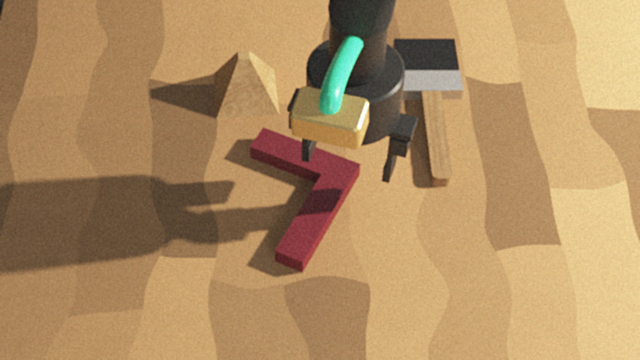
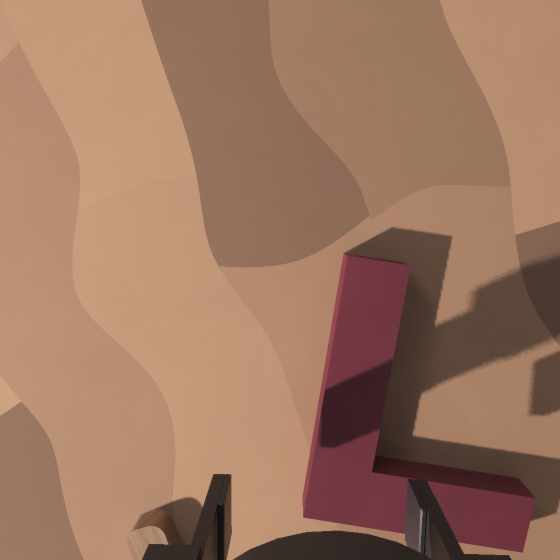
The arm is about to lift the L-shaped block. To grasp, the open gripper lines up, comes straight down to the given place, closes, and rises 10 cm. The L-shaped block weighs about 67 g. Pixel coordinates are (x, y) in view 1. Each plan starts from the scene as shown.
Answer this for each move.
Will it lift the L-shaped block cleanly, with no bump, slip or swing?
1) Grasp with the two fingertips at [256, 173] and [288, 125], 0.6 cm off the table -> Yes.
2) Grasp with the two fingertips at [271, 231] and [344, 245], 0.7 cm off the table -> Yes.
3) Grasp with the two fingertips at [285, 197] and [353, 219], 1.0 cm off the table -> Yes.
